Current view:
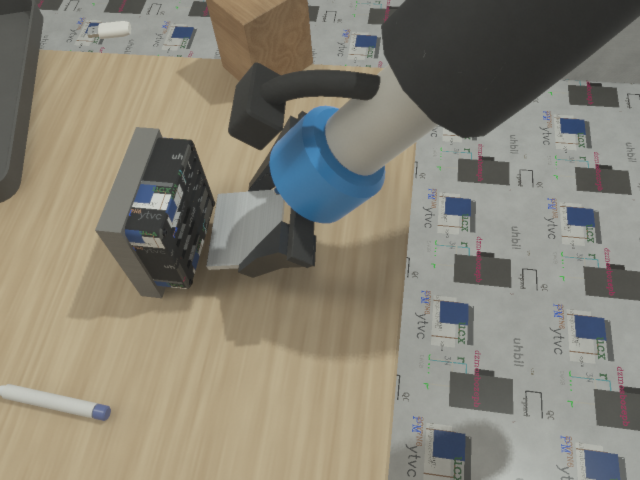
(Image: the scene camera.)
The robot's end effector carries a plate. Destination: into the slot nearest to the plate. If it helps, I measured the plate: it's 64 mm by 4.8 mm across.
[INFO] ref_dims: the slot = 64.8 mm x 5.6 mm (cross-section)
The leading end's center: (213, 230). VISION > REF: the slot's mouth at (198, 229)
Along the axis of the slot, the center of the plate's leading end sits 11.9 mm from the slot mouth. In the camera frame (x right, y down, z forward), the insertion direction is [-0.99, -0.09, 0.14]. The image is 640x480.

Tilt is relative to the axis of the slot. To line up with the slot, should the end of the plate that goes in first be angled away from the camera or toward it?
toward
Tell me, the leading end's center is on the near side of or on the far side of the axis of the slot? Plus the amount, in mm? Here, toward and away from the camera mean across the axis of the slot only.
Hard to tell from this view: probably between 10.0 mm to the near side and 0.0 mm. A closer look or another angle would help.
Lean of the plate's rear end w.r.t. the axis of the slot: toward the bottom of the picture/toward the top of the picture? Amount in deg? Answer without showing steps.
up, 9°
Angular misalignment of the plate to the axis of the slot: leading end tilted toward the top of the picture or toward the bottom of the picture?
down
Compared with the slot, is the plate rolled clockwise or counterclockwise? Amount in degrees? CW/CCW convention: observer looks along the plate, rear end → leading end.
0°
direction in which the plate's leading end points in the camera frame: [-0.98, 0.06, 0.18]
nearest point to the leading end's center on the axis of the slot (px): (214, 231)
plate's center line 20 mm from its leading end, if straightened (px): (239, 233)
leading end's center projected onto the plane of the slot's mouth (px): (197, 229)
